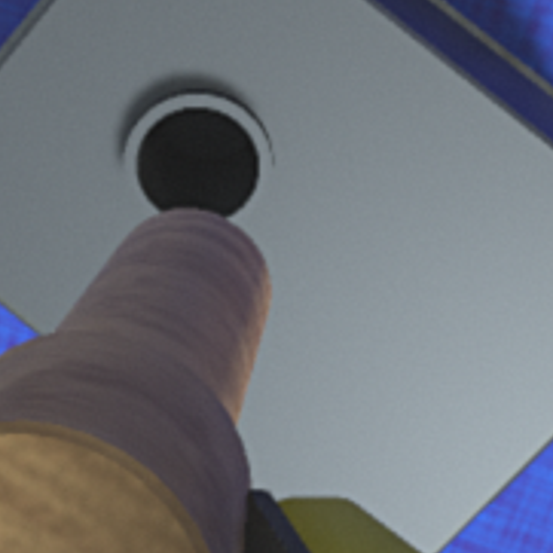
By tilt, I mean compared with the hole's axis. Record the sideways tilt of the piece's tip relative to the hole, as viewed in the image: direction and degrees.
Right, 4°
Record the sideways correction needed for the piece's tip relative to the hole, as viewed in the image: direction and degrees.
Left, 4°
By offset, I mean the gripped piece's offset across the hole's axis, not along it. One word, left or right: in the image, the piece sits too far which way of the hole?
right
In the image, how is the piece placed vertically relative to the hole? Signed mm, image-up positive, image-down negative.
+3.2 mm
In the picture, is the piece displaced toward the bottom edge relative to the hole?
No
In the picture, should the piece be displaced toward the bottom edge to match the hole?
Yes
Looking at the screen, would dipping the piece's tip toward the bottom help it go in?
No
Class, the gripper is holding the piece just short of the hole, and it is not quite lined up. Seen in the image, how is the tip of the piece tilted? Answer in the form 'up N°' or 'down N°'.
down 5°
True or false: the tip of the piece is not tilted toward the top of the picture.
True
